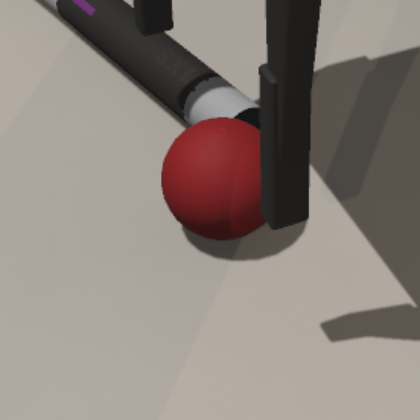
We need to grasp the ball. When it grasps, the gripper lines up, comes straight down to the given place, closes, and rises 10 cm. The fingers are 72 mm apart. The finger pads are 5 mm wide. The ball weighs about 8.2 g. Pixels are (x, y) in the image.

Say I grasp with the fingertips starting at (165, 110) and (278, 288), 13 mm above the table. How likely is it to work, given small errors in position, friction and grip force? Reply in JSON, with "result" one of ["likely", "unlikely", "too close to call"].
{"result": "likely"}
